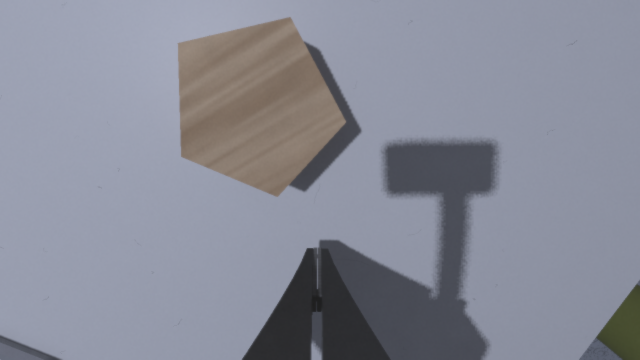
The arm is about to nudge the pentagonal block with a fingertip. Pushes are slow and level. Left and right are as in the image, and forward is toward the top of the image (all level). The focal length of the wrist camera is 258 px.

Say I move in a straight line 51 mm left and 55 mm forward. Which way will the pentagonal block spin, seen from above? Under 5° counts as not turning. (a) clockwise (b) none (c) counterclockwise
a

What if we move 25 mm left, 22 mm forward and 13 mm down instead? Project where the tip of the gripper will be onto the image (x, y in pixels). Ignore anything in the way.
(274, 208)

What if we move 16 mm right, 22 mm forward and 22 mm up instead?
(353, 237)
